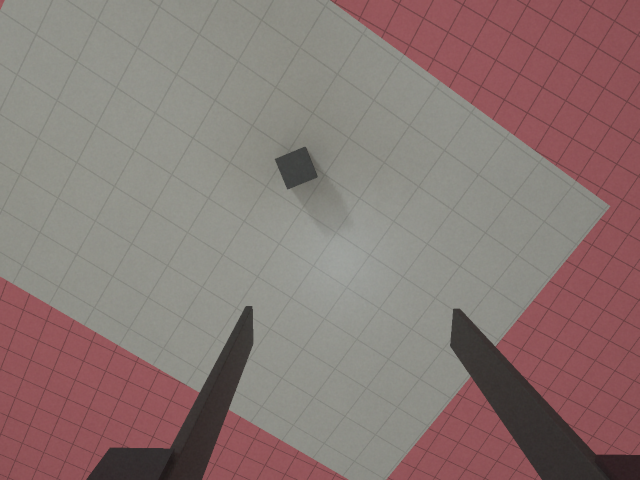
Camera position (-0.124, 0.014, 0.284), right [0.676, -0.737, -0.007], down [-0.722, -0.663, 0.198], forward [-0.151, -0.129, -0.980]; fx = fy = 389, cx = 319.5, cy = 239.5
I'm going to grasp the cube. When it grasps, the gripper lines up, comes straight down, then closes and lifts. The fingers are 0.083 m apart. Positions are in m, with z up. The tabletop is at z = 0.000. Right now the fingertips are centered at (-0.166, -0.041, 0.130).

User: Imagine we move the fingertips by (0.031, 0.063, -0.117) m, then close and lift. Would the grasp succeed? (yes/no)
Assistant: yes

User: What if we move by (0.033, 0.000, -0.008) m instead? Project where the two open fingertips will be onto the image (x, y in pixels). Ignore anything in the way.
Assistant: (307, 263) and (501, 265)

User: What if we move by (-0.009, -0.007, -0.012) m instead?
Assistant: (256, 336) and (438, 338)

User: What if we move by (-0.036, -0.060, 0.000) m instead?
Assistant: (301, 462) and (484, 465)

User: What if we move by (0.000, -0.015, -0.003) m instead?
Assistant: (280, 342) and (471, 345)

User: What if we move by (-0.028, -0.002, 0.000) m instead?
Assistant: (214, 372) and (406, 374)

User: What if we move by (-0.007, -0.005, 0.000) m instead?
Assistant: (251, 343) and (446, 346)

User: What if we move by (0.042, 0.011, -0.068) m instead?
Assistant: (306, 212) and (451, 213)

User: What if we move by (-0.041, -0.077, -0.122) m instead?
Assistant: (322, 359) and (430, 361)
